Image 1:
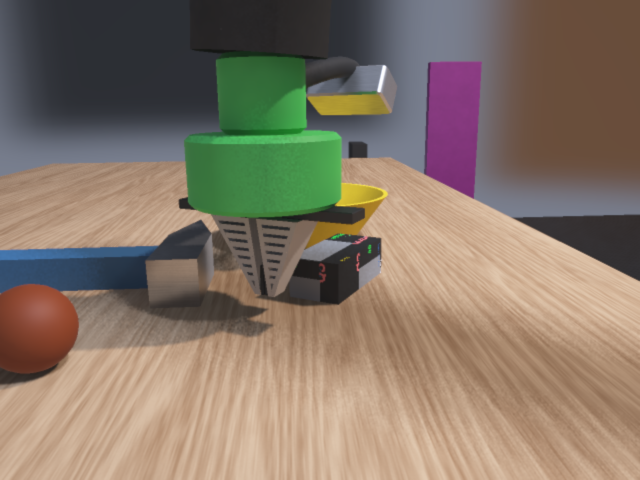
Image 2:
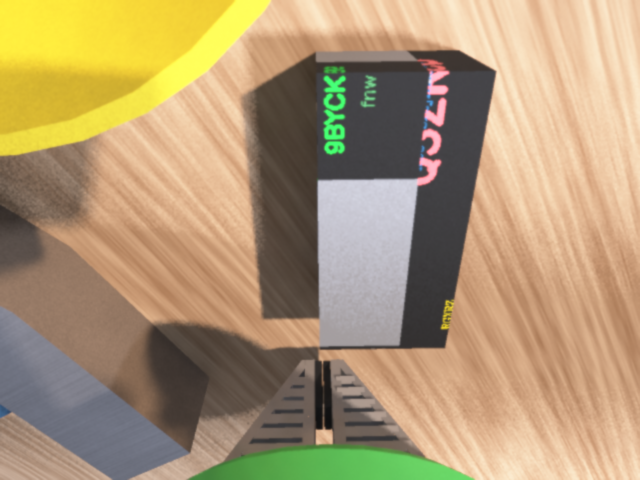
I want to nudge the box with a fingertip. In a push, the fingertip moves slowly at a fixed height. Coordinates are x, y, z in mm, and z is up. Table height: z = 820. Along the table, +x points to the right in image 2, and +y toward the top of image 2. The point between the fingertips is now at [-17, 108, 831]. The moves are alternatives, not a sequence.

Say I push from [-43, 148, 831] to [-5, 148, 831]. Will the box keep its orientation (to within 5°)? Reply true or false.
false

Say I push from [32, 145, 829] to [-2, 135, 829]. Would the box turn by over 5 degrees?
Yes

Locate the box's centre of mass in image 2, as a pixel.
[384, 209]

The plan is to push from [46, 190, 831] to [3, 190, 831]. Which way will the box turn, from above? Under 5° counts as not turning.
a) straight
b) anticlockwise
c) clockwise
b

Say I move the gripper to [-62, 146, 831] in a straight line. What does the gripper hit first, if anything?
Nothing

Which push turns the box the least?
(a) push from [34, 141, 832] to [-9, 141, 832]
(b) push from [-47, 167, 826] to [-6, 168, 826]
(b)

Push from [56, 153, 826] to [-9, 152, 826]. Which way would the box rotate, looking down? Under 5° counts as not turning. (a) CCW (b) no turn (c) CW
c

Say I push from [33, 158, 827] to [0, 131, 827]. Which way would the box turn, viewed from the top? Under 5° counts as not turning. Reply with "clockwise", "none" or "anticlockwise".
clockwise

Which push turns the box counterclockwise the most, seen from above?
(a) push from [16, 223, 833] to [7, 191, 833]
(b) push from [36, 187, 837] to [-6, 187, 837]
(b)

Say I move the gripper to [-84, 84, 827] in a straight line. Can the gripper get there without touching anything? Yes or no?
No
